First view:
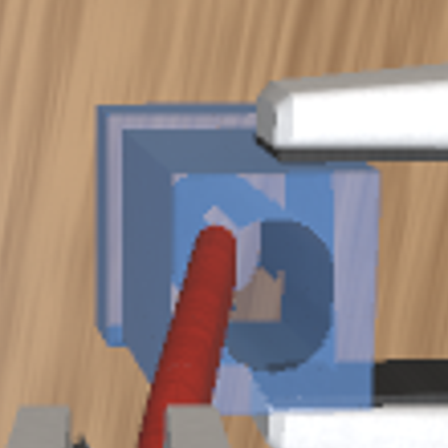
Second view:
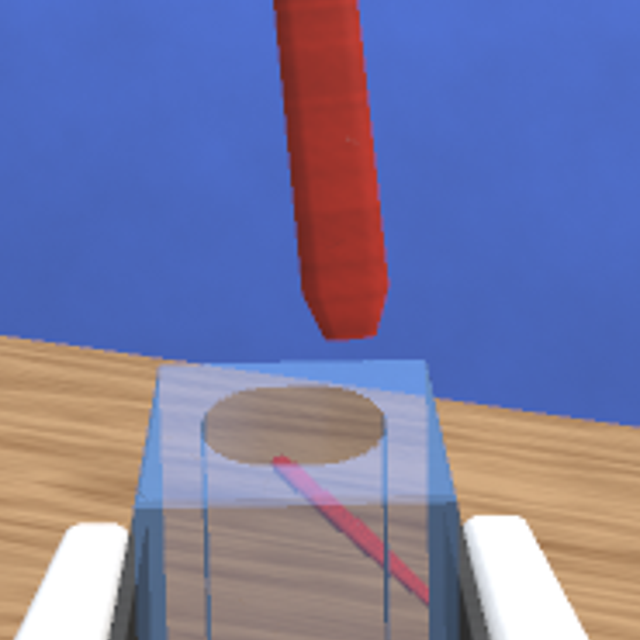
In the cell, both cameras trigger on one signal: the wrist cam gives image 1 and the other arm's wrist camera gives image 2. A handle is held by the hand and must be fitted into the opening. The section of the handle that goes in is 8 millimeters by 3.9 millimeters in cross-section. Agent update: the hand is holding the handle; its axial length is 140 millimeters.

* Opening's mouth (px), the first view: (275, 296)
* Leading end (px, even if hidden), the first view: (218, 254)
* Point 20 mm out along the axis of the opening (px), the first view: (324, 343)
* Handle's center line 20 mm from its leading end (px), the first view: (202, 314)
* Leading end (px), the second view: (350, 336)
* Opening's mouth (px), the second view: (293, 423)
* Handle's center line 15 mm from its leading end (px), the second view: (332, 167)
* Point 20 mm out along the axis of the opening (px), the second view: (288, 198)
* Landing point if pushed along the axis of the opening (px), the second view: (351, 379)
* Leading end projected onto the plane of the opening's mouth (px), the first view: (210, 246)
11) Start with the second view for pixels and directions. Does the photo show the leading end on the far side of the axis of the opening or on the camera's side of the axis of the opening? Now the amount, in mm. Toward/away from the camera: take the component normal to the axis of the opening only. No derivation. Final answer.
7 mm to the far side
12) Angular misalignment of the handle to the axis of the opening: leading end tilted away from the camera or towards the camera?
Towards
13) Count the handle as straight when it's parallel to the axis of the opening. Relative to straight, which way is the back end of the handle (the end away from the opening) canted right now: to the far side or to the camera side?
Far side
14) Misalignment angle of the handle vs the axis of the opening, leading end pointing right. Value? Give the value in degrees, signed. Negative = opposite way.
5
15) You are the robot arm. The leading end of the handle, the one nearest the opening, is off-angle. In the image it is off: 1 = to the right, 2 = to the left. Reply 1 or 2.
1
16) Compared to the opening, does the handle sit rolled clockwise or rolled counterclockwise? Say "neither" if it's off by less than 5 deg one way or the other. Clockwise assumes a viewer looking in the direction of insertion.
neither
